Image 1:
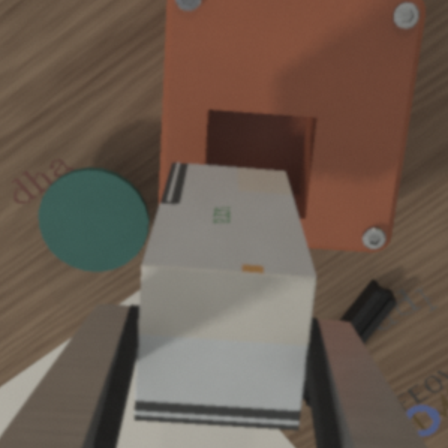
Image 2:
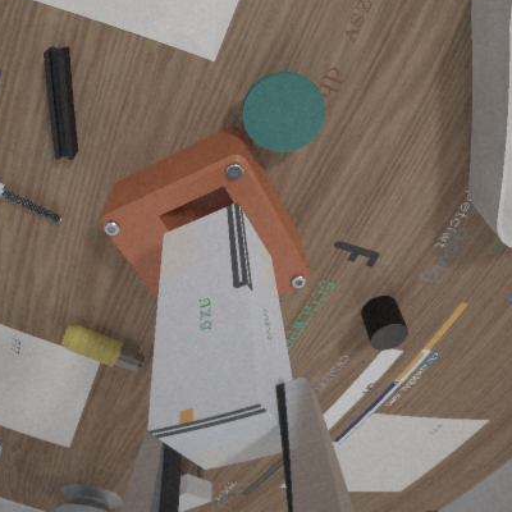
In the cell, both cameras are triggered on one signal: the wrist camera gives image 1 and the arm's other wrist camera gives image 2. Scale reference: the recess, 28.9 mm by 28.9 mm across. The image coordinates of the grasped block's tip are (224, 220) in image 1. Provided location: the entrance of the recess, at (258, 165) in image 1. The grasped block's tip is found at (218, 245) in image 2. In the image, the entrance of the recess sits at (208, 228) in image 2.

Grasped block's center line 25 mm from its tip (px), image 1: (224, 254)
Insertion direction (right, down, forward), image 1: [-0.02, -0.36, 0.93]
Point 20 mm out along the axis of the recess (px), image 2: (207, 260)
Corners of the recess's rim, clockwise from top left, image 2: (158, 215), (223, 186), (256, 240), (194, 266)
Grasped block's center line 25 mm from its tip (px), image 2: (221, 299)
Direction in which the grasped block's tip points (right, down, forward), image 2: [-0.02, -0.48, 0.88]
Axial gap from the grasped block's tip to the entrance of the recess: 24.6 mm
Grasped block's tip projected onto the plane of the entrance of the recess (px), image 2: (218, 207)
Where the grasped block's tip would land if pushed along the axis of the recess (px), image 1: (226, 187)
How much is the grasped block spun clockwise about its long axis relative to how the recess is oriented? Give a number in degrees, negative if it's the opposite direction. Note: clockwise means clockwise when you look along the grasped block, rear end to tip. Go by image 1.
1
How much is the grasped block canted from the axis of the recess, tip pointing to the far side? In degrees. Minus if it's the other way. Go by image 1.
5
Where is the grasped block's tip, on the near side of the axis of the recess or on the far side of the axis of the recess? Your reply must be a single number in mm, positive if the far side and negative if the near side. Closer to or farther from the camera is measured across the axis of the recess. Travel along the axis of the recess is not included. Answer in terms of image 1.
6.3
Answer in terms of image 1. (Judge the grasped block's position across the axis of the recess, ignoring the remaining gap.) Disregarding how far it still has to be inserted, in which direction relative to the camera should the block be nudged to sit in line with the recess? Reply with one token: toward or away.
toward
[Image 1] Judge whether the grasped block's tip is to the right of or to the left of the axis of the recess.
Left
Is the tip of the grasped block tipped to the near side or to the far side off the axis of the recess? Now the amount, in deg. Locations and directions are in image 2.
Near side, 4 degrees
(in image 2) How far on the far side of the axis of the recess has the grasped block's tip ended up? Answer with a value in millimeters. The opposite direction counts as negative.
-10.1
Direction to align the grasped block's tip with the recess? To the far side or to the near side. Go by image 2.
Far side
